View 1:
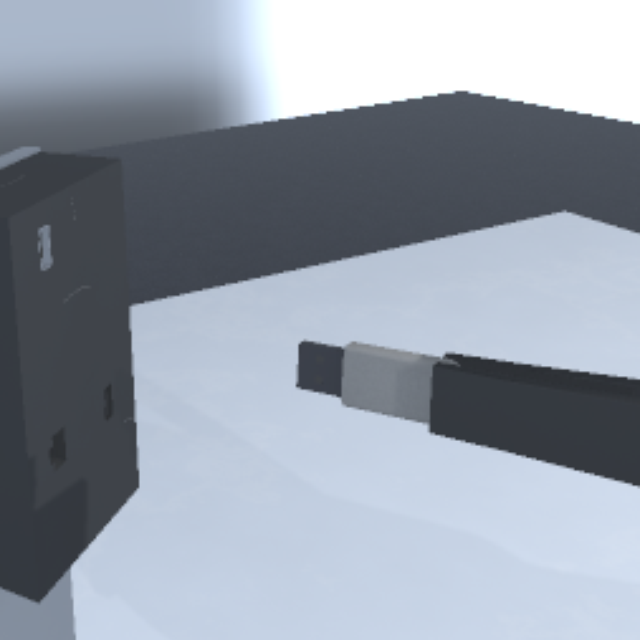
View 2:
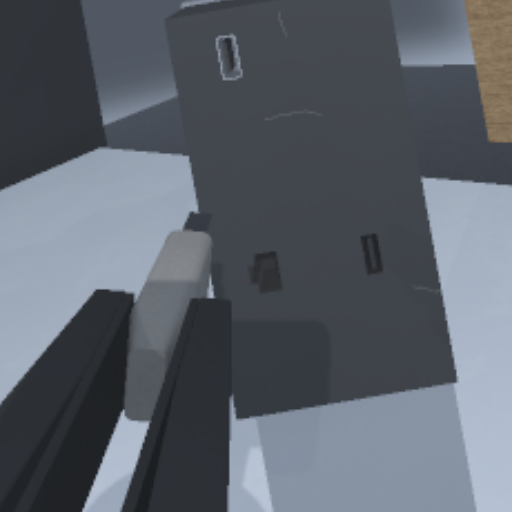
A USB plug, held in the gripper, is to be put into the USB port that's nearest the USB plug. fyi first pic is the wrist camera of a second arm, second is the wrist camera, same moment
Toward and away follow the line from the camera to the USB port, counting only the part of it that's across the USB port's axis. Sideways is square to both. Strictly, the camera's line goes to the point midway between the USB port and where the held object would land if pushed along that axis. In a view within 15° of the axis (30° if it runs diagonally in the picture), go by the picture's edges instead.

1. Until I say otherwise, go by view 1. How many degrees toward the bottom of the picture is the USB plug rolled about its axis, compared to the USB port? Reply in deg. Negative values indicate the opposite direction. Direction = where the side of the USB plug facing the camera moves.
-15
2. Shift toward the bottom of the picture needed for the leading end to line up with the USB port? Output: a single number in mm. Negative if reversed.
-19.6
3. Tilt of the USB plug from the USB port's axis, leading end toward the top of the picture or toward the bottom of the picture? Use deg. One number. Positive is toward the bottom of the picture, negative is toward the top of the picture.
0
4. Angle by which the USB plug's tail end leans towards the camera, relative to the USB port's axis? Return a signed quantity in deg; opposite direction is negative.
0
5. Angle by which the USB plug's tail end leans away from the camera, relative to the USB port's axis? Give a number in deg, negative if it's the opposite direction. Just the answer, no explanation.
0
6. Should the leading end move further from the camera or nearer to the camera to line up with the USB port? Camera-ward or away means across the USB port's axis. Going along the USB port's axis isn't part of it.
nearer
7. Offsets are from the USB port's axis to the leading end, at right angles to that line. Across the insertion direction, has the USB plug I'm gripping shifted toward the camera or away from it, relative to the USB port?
It has shifted away from the camera.
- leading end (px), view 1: [300, 363]
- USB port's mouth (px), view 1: [45, 247]
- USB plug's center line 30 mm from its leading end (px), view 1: [420, 387]
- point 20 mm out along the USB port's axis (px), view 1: [102, 256]
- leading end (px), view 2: [198, 242]
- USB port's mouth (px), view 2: [229, 57]
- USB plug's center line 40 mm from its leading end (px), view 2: [149, 373]
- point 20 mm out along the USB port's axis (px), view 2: [219, 71]
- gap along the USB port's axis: 78.3 mm
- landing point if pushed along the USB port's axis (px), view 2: [242, 126]
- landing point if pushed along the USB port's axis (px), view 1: [50, 314]
